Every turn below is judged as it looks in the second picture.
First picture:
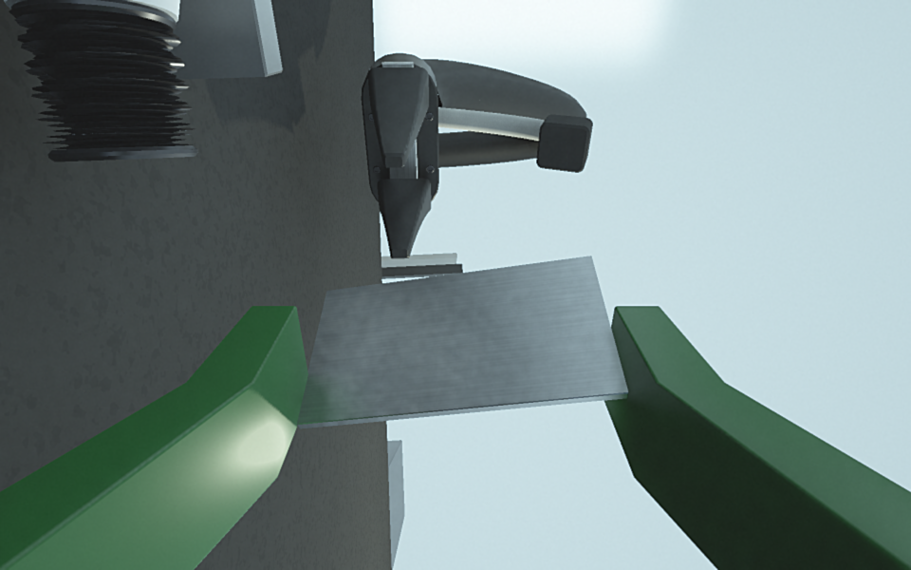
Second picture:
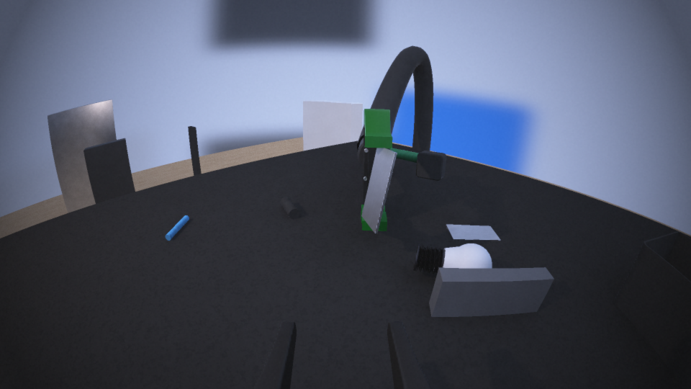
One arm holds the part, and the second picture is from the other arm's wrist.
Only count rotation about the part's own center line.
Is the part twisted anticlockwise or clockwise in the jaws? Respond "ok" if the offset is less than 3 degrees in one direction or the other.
clockwise
